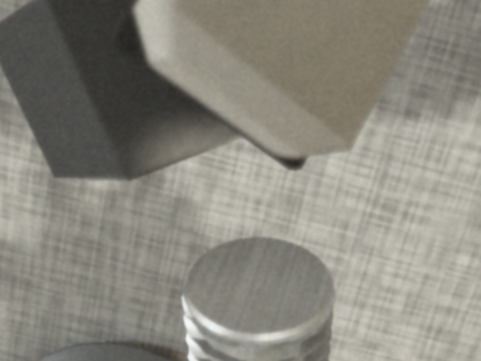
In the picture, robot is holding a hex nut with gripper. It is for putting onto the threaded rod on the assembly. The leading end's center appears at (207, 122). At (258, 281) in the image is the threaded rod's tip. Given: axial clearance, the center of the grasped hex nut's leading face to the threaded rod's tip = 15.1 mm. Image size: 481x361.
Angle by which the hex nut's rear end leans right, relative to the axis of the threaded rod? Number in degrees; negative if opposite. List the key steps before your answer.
Leading end at (207, 122)
10 mm back along its center line: (165, 12)
If it were straight, that would be at (201, 12)
The difference has a component of 37.9 px left
At about 11.93 px/mm, that's 37.9 / 11.93 = 3.2 mm
Its rear end leans asin(3.2 / 10) = 19° that way, so its leading end points right
Answer: -19
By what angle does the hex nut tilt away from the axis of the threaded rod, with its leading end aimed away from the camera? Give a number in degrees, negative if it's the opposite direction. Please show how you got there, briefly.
If it were straight, the hex nut would be seen about 62° from end-on
It's seen about 81° from end-on
Its rear end leans 81 - 62 = 19° away from the camera, so its leading end points towards the camera
Answer: -19
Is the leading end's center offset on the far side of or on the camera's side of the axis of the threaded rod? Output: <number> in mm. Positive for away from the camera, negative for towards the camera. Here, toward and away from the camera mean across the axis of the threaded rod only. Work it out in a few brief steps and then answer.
Leading end at (207, 122), threaded rod at (258, 281)
Gap along the axis ≈ 15.1 mm
Pushed straight on, it lands at (214, 250)
Its miss has a component of 32.6 px away from the camera
Scale that way ≈ 6.29 px/mm
Offset = 32.6 / 6.29 = 5.2 mm
Answer: 5.2
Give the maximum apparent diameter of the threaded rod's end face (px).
144 px
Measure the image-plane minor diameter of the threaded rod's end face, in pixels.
96 px
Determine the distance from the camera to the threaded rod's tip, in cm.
6.6 cm
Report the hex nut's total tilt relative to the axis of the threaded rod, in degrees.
26°
